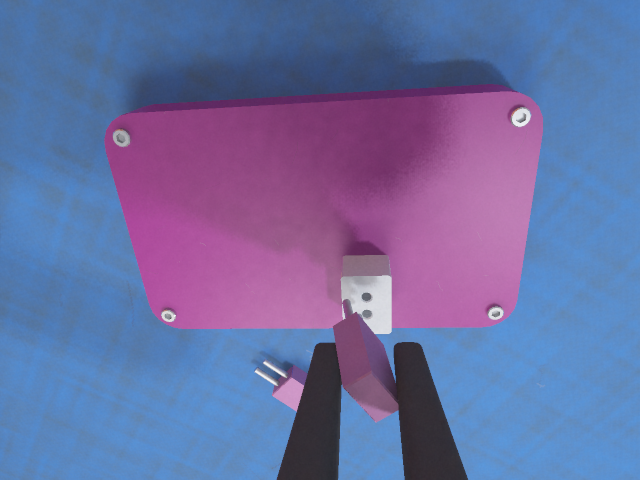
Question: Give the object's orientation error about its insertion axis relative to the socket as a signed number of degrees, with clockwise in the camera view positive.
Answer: -31°

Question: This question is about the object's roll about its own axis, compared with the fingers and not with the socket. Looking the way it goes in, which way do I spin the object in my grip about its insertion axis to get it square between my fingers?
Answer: Clockwise

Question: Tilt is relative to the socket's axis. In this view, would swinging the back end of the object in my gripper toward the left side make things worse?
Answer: No

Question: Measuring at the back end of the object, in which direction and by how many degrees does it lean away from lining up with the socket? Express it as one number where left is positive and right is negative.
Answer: -9°

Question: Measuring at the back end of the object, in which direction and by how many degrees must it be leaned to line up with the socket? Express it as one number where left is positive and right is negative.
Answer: +9°

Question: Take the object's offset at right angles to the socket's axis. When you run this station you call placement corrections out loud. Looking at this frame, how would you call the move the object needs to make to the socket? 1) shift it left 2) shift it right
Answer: 2

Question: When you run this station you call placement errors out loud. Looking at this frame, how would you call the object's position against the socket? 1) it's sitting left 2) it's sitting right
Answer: 1

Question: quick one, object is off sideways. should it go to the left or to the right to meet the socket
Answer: to the right

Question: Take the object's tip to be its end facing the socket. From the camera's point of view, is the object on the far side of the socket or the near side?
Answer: The near side

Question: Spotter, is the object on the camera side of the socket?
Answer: Yes
